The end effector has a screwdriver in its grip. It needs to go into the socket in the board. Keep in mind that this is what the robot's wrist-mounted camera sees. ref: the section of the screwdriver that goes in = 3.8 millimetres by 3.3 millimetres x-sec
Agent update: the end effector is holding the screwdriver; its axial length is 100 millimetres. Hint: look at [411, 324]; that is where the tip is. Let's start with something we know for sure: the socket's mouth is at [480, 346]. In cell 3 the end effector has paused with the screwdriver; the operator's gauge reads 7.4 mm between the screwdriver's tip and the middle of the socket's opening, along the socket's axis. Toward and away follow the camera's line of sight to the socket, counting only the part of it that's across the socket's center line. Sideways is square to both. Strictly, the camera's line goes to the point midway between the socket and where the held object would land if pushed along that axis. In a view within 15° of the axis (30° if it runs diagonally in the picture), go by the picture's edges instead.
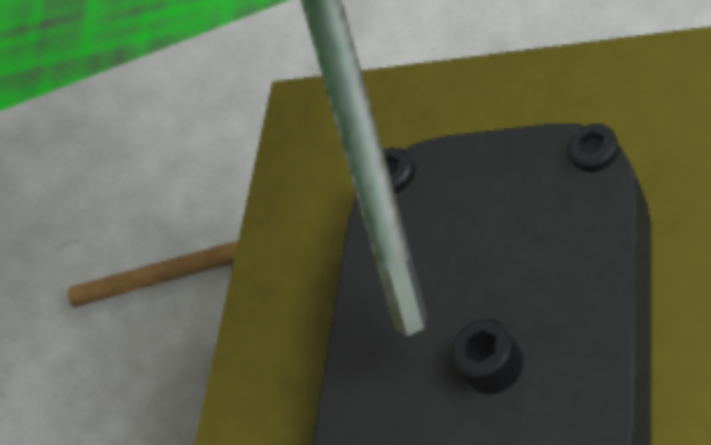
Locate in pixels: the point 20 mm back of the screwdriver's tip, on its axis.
[372, 184]

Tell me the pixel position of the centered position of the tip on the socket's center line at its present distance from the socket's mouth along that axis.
[460, 318]

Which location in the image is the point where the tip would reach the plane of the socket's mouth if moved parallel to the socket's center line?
[433, 352]

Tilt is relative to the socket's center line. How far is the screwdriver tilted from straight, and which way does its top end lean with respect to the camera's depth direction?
14 degrees, top end away from the camera

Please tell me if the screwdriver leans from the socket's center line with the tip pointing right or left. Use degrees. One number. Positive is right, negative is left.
-16

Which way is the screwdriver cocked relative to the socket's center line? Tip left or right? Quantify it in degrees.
16 degrees left

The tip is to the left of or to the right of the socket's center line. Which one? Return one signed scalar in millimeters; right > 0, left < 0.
-4.7

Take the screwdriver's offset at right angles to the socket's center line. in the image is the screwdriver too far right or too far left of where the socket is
too far left
